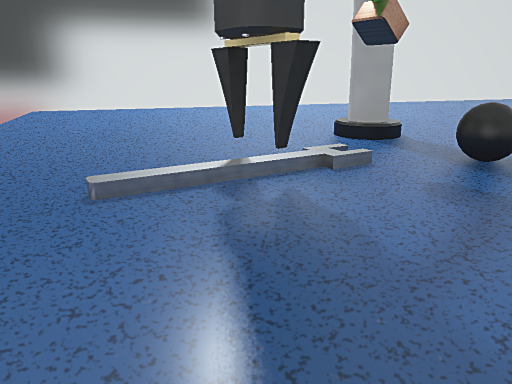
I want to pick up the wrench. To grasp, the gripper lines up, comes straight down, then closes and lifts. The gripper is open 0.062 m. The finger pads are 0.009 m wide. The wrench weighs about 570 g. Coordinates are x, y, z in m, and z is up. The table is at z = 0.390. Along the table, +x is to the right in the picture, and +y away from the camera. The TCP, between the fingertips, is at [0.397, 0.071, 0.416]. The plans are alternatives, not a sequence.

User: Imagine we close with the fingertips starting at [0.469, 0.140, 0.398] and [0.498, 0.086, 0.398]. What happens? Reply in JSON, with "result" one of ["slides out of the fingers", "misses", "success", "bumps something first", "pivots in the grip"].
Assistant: {"result": "pivots in the grip"}

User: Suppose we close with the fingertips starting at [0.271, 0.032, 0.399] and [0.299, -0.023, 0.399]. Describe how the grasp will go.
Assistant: It swings in the fingers, since they grip too far from its center of mass.

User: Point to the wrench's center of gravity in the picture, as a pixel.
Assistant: [257, 166]
